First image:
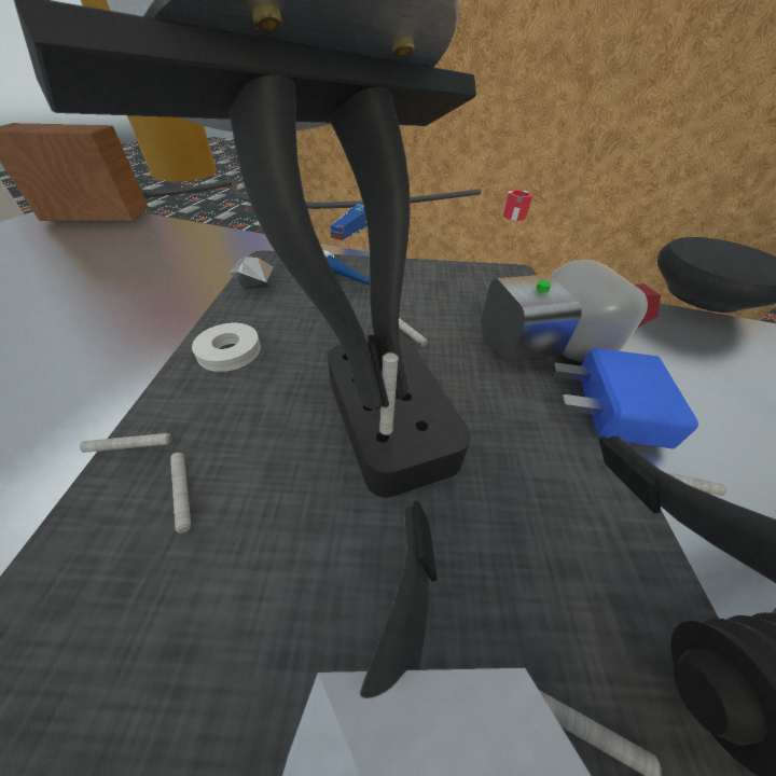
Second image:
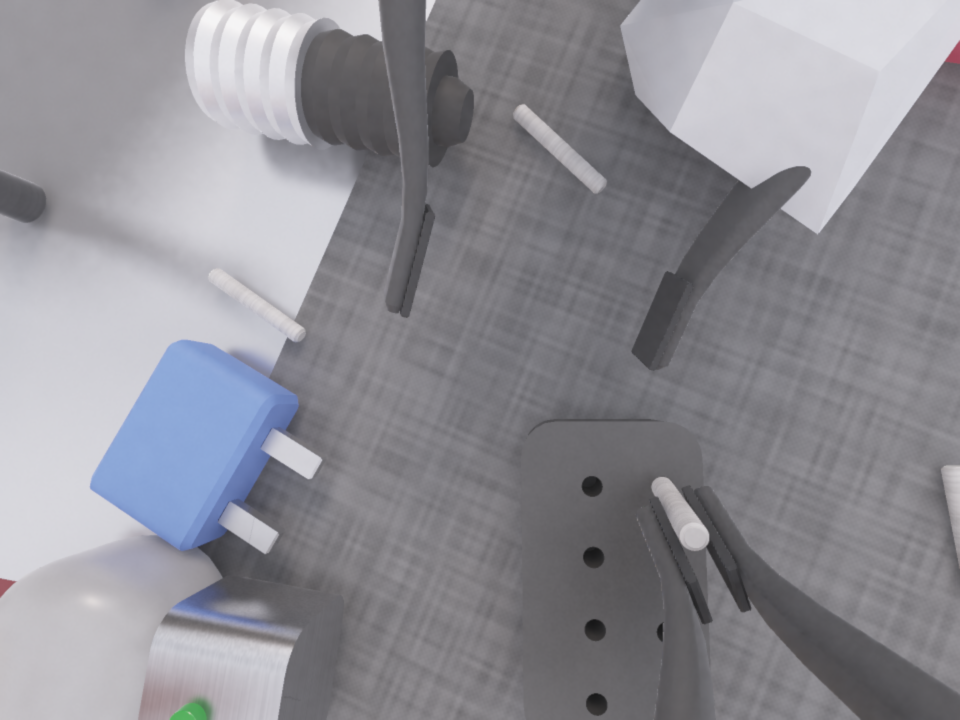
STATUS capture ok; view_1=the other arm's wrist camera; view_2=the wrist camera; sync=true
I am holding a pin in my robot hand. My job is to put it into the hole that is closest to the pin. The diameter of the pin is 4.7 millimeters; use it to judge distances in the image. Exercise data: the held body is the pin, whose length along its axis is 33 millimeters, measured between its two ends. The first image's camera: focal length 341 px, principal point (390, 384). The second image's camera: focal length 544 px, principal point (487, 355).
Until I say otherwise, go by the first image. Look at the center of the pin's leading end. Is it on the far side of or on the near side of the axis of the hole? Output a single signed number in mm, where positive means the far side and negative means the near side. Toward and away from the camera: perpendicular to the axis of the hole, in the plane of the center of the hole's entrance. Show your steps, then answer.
The first image: tip at (386, 431), hole at (382, 437)
The second image: tip at (661, 486), hole at (663, 487)
Let g be the gap along the axis, d the offset away from the first image's camera, and s the offset to the right in the first image
s ≈ 1.3 mm
In the first image it looks 2.1 mm out along the axis: 0.59 g + 0.81 d - 0.01 s = 2.1
In the second image it looks 0.0 mm across the axis (down is positive): 0.97 d + 0.24 s = 0.0
Solving: g = 4.0 mm, d = -0.3 mm
So: -0.3
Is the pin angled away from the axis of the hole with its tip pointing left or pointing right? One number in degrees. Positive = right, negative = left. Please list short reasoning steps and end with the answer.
Tip at (386, 431)
30 mm back along its center line: (390, 363)
If it were straight, that would be at (388, 370)
The difference has a component of 1.3 px right
At about 3.29 px/mm, that's 1.3 / 3.29 = 0.4 mm
Its back end leans asin(0.4 / 30) = 1° that way, so its tip points left
So: -1
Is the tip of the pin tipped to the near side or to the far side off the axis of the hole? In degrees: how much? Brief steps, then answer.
If it were straight, the pin would be seen about 37° from end-on
It's seen about 44° from end-on
Its back end leans 44 - 37 = 7° to the far side, so its tip points to the near side
So: 7° to the near side
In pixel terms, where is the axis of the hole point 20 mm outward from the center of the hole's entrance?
(383, 401)
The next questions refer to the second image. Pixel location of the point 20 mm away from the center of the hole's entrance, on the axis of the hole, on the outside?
(685, 503)
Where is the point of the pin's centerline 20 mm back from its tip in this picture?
(679, 513)
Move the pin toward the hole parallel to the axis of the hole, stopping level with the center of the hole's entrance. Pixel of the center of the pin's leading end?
(658, 483)
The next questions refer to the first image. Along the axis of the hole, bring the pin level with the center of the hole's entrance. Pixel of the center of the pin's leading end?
(385, 437)
